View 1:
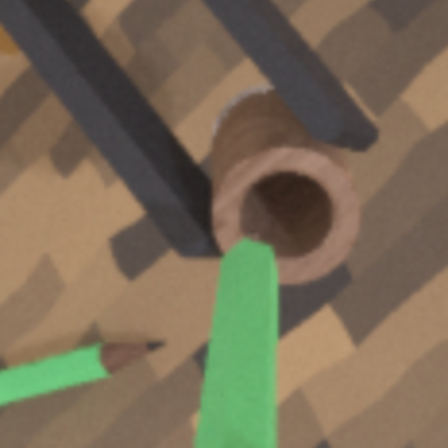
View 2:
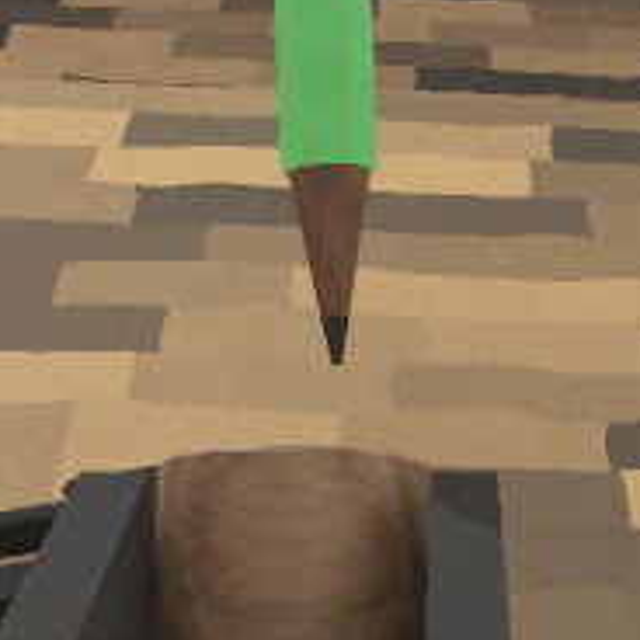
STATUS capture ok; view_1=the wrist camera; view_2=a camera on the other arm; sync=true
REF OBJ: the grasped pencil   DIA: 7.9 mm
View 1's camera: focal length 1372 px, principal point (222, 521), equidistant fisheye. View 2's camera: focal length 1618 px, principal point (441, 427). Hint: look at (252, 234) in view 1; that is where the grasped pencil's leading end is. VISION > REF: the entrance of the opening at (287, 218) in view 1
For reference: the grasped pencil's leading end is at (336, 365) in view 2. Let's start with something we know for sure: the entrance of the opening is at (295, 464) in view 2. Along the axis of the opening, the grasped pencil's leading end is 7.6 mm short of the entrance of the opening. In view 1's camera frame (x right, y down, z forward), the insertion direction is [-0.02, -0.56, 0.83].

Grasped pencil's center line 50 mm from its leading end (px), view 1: (243, 355)
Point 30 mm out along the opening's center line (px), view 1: (299, 303)
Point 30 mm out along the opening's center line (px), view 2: (300, 119)
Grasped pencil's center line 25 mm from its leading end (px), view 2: (325, 61)
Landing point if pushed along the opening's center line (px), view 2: (335, 457)
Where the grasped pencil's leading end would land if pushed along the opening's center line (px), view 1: (250, 214)

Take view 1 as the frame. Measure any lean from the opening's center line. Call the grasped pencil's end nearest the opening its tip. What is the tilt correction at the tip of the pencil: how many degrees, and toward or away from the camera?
7° toward the camera

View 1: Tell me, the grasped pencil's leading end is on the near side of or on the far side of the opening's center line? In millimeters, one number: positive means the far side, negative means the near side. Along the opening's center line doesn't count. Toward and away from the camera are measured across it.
-1

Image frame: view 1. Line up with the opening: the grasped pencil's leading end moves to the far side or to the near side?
Far side

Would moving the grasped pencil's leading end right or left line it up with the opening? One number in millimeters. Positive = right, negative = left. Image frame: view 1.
5

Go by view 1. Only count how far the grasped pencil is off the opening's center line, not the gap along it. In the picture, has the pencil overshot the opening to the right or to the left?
It has overshot to the left.
